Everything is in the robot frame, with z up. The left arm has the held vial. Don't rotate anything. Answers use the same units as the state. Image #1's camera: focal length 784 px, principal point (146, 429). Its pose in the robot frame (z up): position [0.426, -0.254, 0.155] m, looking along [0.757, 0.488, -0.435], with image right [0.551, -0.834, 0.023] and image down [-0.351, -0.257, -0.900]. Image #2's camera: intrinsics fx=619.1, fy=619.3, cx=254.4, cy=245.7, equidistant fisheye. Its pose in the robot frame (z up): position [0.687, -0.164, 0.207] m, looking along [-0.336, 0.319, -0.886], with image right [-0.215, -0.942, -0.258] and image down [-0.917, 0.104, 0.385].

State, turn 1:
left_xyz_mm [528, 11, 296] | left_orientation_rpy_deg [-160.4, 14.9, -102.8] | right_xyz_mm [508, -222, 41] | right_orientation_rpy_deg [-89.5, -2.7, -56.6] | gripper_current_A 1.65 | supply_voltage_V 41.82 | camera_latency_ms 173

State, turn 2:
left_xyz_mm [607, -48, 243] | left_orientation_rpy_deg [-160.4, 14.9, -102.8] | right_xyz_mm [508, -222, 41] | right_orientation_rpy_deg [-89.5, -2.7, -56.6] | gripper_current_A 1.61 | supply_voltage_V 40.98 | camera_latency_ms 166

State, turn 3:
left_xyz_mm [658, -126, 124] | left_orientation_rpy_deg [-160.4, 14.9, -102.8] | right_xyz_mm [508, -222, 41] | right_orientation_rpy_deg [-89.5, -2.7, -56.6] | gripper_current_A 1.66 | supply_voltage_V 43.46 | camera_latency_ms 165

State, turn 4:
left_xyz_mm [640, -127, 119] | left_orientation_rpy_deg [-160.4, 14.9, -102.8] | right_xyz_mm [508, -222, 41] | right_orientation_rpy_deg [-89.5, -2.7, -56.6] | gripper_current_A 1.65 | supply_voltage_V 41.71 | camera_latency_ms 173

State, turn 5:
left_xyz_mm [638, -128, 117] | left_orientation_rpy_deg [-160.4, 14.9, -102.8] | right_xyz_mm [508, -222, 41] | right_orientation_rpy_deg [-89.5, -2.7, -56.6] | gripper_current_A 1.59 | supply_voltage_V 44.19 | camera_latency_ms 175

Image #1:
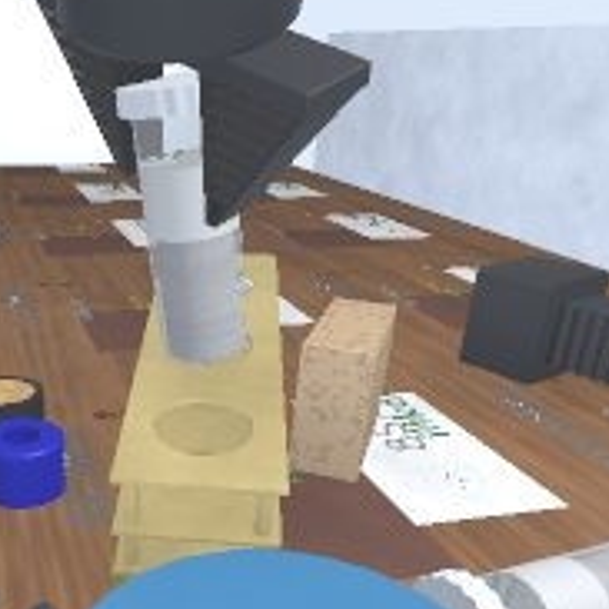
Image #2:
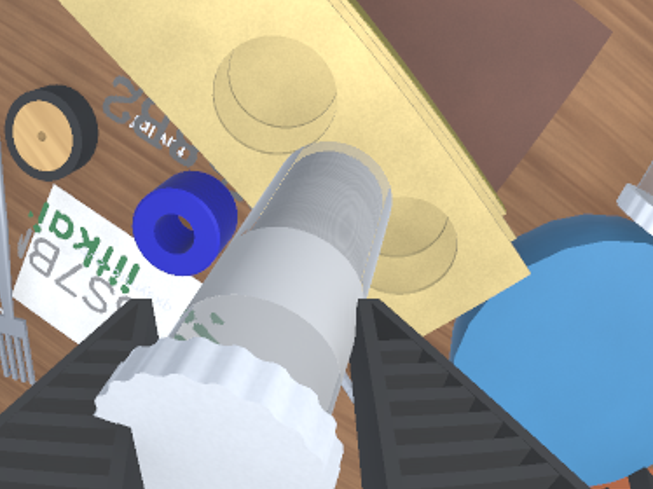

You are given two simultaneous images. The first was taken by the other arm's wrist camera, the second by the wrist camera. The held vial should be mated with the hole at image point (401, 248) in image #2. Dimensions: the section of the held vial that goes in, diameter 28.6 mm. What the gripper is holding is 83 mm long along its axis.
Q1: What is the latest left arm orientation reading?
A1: [-160.4, 14.9, -102.8]

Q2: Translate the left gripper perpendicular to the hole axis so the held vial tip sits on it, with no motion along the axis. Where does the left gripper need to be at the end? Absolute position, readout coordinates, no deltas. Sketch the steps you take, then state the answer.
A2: Now at [638, -128, 117]
Move by [-24, -14, -5]
x: 638 - 24 = 614
y: -128 - 14 = -142
z: 117 - 5 = 112
Final answer: [614, -142, 112]

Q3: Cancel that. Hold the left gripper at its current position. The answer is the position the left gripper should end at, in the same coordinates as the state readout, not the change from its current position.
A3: [638, -128, 117]
